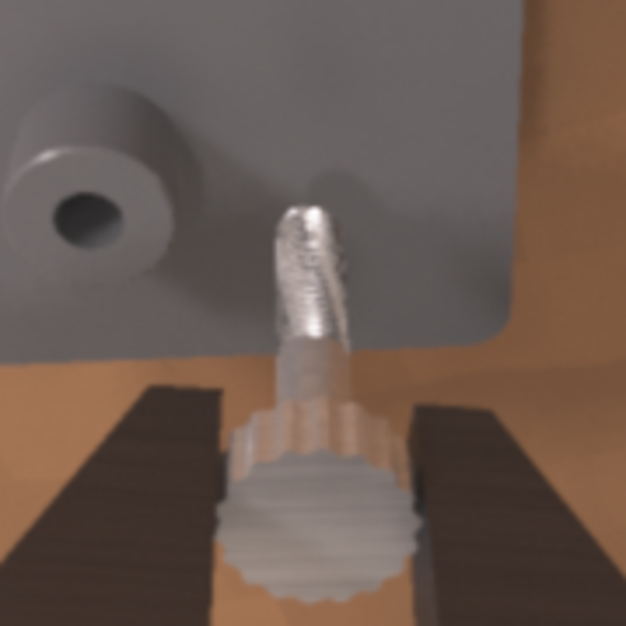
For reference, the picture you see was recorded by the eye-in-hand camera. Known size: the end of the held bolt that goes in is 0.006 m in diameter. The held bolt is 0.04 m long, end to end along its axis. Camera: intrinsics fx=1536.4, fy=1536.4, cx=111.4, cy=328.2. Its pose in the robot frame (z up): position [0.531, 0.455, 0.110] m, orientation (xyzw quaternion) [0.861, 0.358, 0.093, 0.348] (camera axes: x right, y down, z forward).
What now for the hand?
Tilt the held bolt's rear end 7.3° to the far side, pivoting on its tip. Move the held bolt 20 mm left and 2 mm to the far side. Then guide it straight in.
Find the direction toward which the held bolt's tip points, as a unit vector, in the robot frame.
[0.09, -0.09, -0.99]
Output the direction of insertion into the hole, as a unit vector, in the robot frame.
[0.00, 0.00, -1.00]
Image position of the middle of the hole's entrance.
[88, 221]
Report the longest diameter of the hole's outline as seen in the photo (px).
72 px
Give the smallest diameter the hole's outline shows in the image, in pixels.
56 px
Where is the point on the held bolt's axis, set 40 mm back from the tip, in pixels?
[316, 528]
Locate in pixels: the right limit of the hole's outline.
[124, 224]
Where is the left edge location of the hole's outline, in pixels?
[52, 218]
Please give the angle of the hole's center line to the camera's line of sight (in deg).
38.4°
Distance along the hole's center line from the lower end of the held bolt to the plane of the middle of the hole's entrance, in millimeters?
1 mm
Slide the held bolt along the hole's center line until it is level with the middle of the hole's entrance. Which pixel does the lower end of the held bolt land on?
[309, 223]
